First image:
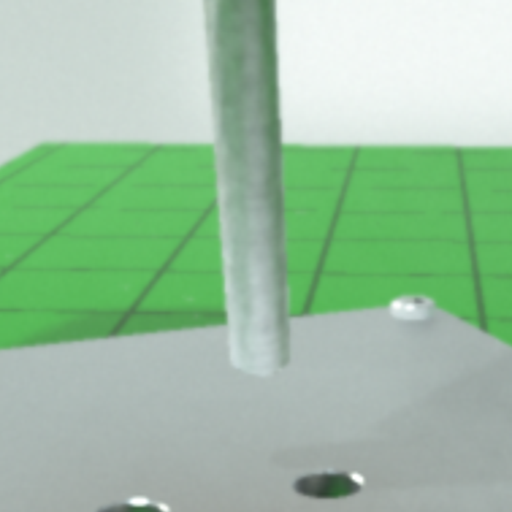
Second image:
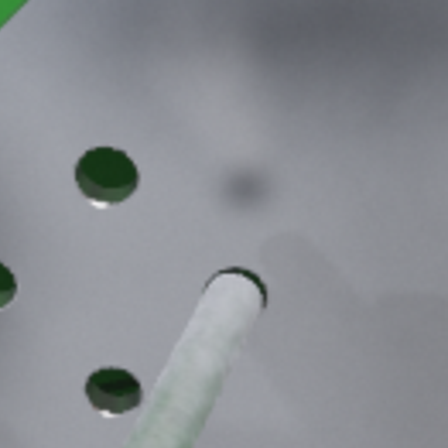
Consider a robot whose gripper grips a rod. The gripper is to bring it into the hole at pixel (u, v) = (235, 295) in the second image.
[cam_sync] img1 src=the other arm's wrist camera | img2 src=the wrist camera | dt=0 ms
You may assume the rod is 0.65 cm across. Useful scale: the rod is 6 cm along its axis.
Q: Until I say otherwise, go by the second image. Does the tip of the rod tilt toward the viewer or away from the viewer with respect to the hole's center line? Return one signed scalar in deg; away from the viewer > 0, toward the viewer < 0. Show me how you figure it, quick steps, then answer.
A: Tip at [236, 293]
20 mm back along its center line: [181, 402]
If it were straight, that would be at [225, 396]
The difference has a component of 14.3 px away from the viewer
At about 7.78 px/mm, that's 14.3 / 7.78 = 1.8 mm
Its tail end leans asin(1.8 / 20) = 5° that way, so its tip points toward the viewer
Answer: -5
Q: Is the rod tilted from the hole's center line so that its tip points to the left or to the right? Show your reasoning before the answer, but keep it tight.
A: Tip at [236, 293]
20 mm back along its center line: [181, 402]
If it were straight, that would be at [225, 396]
The difference has a component of 43.3 px to the left
At about 9.68 px/mm, that's 43.3 / 9.68 = 4.5 mm
Its tail end leans asin(4.5 / 20) = 13° that way, so its tip points to the right
Answer: Right
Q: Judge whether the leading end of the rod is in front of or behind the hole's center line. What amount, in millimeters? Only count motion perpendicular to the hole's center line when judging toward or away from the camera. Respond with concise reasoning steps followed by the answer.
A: The second image: tip at [236, 293], hole at [235, 295]
The first image: tip at [261, 364], hole at [327, 483]
Let g be the gap along the axis, d the offset away from the second image's camera, and s the offset to the right in the second image
s ≈ 0.1 mm
In the second image it looks -0.3 mm out along the axis: 0.53 g + 0.85 d = -0.3
In the first image it looks 12.9 mm out along the axis: 0.92 g - 0.17 d + 0.34 s = 12.9
Solving: g = 12.5 mm, d = -8.1 mm
Answer: In front, 8.1 mm
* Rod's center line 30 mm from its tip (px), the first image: [244, 81]
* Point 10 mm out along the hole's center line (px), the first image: [327, 397]
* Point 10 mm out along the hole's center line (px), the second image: [230, 340]
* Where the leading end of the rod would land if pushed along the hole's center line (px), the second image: [242, 238]
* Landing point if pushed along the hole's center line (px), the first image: [263, 471]
